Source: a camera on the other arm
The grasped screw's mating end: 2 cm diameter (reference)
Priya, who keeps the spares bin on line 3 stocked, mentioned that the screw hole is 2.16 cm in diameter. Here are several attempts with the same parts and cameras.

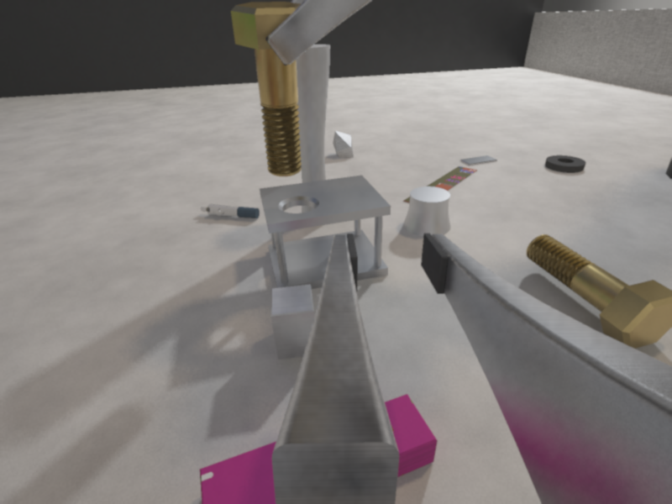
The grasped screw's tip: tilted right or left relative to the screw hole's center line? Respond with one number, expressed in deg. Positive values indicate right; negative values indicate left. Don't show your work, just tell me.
-2

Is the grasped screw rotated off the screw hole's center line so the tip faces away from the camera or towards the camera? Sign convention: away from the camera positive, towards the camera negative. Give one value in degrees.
7

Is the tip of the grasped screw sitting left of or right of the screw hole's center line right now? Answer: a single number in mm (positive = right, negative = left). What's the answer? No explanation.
-6.2

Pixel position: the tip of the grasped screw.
(284, 169)

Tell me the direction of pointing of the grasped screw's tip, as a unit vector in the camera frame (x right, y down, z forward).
[-0.01, 0.78, 0.62]

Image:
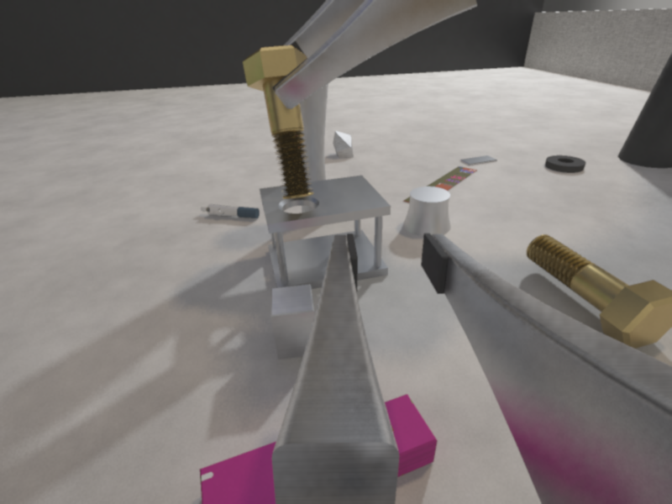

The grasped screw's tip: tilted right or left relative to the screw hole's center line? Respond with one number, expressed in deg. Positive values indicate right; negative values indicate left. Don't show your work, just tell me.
4

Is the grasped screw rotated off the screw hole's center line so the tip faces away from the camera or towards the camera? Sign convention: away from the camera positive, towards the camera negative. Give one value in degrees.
-20

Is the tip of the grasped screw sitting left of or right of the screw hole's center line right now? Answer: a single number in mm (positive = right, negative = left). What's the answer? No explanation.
0.1

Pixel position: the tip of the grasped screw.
(298, 196)

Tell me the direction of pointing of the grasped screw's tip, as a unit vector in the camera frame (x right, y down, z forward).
[0.15, 0.97, 0.22]

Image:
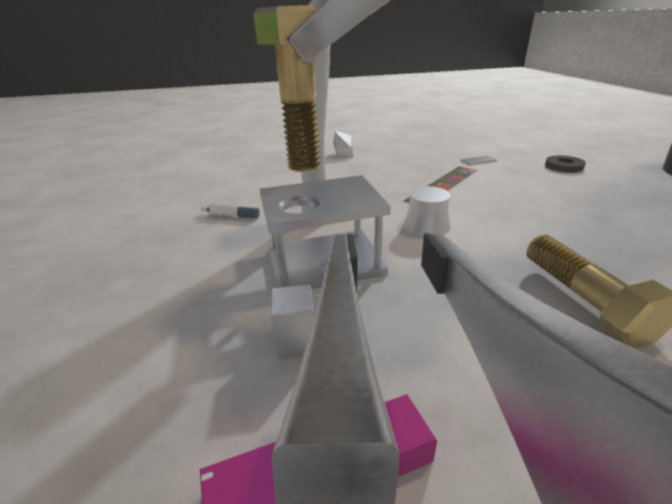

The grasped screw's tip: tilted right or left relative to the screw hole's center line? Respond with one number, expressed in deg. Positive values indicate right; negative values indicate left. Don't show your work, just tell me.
0

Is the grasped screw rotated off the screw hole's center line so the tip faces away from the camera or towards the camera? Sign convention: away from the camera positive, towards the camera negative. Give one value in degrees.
0

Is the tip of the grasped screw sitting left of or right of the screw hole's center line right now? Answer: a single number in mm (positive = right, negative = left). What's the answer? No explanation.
5.3

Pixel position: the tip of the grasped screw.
(304, 166)

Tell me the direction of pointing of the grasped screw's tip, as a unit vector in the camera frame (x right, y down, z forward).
[0.04, 0.85, 0.53]

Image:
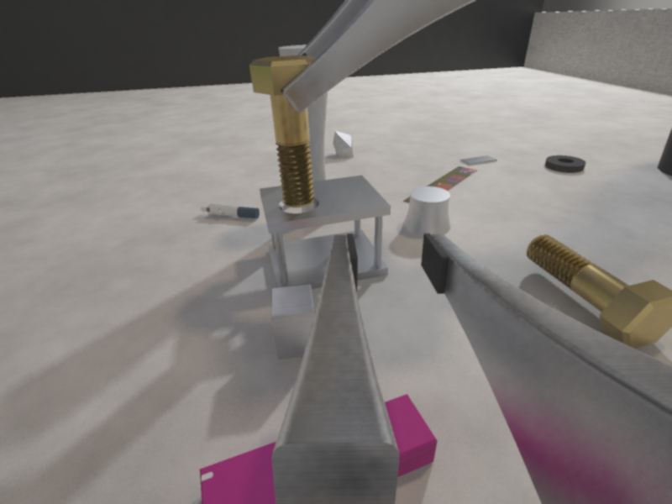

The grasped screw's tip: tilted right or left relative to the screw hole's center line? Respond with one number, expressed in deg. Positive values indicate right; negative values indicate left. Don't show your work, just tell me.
0

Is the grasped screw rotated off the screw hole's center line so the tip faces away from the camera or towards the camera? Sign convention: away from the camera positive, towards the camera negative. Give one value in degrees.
0

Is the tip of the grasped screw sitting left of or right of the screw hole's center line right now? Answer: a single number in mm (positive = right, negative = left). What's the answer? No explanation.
0.0

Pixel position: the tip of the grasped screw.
(298, 201)

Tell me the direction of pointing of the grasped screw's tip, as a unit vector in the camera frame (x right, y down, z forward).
[0.04, 0.85, 0.53]
